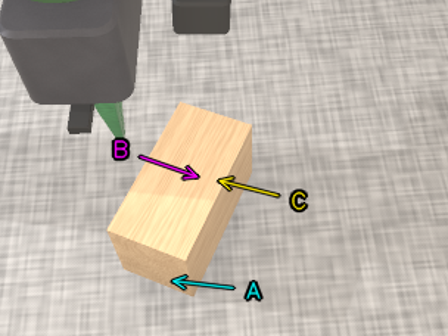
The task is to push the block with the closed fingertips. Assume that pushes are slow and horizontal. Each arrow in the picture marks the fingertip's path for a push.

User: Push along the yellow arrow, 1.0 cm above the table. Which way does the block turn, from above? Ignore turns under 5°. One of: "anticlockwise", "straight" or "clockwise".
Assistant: anticlockwise

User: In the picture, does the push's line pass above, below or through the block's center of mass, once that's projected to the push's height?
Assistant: Above it

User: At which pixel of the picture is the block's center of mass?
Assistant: (186, 198)
